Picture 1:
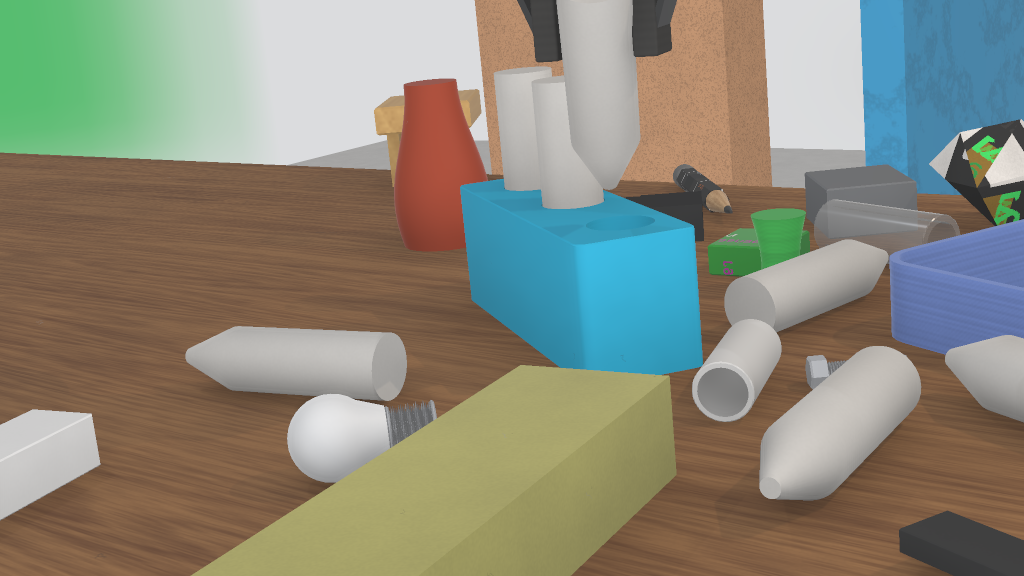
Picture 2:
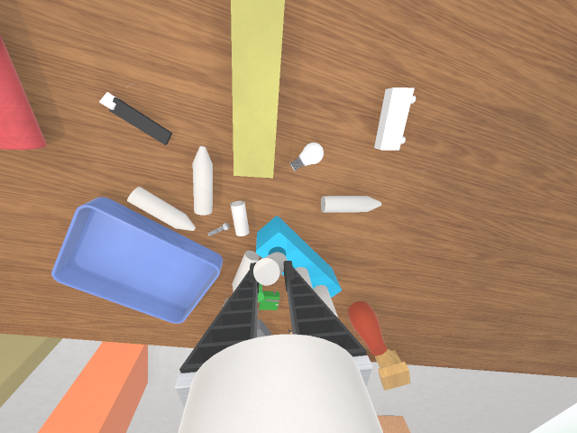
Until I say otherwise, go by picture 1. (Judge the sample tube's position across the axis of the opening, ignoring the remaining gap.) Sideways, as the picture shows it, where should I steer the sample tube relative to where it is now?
Further right
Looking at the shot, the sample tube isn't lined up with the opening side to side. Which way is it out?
Left
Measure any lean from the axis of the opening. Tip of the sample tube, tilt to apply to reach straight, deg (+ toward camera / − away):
33°
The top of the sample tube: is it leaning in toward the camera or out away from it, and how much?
In toward the camera, 33 degrees
